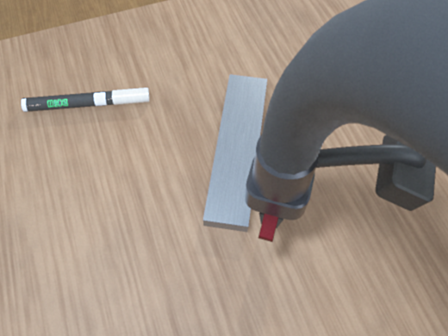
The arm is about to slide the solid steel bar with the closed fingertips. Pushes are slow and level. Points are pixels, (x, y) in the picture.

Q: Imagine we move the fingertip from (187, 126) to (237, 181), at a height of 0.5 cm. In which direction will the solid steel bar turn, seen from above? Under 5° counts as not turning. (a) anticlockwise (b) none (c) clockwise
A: a
